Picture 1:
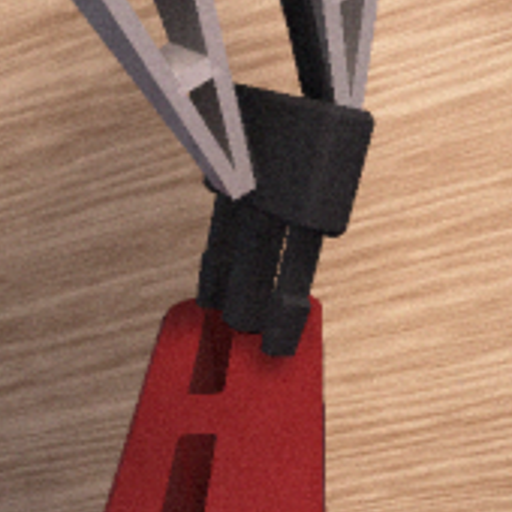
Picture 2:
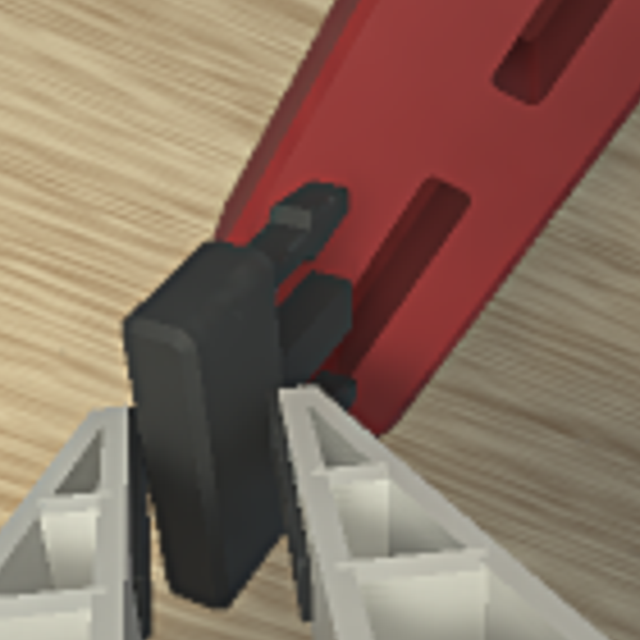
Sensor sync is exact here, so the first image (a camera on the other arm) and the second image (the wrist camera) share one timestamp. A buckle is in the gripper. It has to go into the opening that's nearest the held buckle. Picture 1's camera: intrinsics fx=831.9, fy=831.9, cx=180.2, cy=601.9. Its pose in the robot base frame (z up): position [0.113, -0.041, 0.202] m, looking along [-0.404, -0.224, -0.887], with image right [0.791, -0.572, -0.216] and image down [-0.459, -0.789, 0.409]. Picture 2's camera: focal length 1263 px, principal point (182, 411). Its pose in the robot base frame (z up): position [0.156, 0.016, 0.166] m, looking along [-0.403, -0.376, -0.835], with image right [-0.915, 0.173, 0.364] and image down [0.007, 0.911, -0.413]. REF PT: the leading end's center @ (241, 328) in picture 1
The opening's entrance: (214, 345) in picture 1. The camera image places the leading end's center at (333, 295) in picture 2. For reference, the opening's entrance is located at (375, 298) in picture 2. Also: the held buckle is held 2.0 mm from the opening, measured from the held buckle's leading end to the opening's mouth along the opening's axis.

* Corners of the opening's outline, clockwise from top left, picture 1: (207, 304), (238, 302), (223, 393), (187, 395)
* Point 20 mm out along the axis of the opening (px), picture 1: (199, 214)
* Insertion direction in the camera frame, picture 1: [0.14, 0.72, 0.68]
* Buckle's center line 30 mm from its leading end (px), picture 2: (184, 470)
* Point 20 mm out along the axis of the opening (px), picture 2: (360, 410)
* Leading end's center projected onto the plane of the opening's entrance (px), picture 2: (335, 285)
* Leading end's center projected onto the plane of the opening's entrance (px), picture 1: (242, 340)
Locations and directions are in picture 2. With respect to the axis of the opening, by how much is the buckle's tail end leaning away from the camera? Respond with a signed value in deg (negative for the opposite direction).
6
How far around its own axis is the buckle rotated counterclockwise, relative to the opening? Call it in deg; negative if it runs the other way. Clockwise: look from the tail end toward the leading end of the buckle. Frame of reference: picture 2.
30
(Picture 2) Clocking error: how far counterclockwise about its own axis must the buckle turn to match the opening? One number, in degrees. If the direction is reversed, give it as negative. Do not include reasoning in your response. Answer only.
-30
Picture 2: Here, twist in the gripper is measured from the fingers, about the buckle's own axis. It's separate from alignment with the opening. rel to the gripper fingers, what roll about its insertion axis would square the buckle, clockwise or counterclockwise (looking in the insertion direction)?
clockwise
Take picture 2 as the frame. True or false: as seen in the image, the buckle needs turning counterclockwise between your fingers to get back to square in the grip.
False
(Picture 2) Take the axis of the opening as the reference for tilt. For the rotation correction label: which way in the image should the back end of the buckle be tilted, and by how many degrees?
Right, 20°
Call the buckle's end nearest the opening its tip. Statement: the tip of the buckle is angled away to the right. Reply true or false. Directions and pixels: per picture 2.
true
